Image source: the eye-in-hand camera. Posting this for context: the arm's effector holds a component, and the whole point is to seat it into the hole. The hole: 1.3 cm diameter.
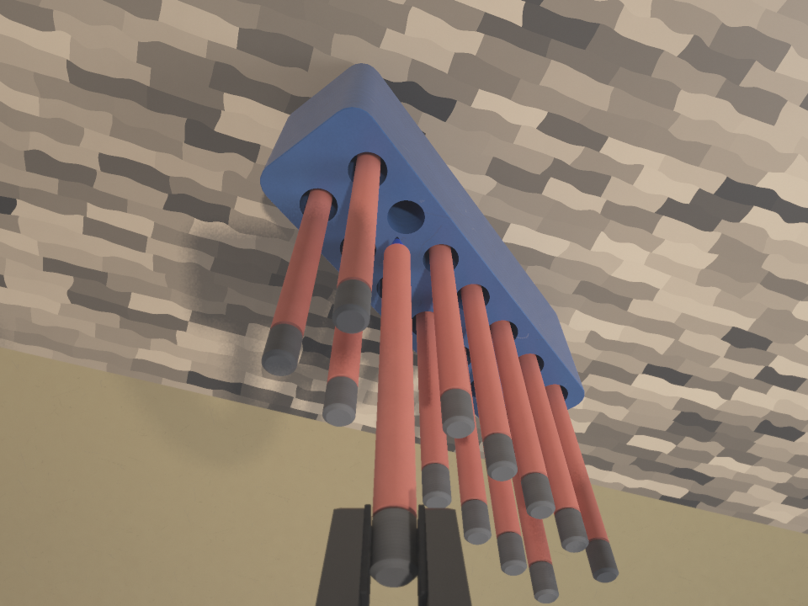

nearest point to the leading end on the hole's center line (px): [406, 237]
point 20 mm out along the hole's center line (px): [406, 247]
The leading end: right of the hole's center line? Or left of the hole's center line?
left
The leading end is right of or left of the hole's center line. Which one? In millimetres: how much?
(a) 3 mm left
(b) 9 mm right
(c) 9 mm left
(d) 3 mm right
a
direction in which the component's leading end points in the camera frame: [-0.01, -0.57, 0.82]
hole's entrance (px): [406, 217]
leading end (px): [397, 237]
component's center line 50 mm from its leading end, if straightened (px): [396, 334]
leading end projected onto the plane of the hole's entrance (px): [397, 217]
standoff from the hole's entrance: 14 mm
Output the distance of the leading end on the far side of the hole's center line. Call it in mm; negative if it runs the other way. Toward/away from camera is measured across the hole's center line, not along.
0
